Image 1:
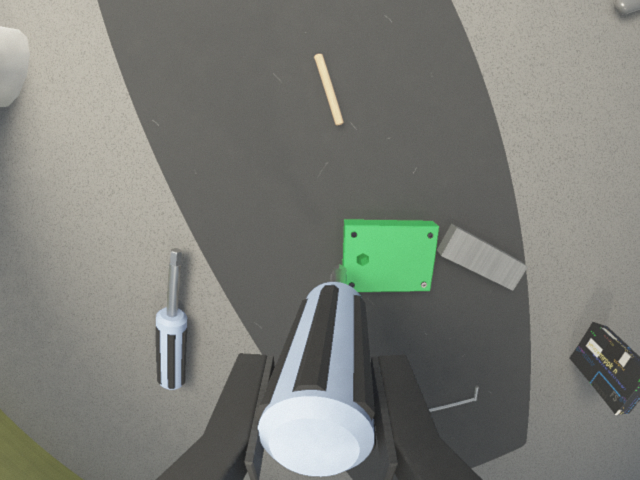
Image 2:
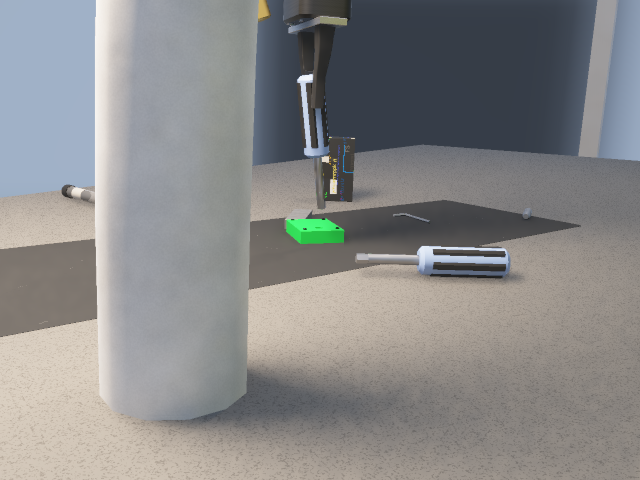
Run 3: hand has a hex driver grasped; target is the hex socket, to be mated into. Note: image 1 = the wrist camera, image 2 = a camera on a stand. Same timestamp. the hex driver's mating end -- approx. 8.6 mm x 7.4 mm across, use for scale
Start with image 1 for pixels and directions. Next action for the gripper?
Swing the hex driver's tail end 3° to the right and 10° away from the viewer, pivoting on its tip. Shift the hex driver 15 mm to the right and 6 mm away from the viewer. Then slide it straight in.
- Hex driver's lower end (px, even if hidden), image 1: (339, 271)
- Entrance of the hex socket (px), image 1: (362, 259)
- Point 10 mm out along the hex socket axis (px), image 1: (364, 266)
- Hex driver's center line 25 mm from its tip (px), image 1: (337, 285)
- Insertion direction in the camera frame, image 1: [0.01, -0.34, 0.94]
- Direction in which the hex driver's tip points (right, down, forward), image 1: [0.09, -0.19, 0.98]
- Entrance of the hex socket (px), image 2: (318, 227)
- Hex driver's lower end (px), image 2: (321, 208)
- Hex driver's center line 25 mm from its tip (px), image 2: (319, 183)
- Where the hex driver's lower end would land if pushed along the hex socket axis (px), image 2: (320, 231)
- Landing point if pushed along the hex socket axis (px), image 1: (338, 255)

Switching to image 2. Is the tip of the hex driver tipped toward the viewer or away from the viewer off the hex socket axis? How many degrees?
Away, 7°

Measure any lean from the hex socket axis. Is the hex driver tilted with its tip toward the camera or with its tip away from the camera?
It's tilted 7° with its tip away from the camera.
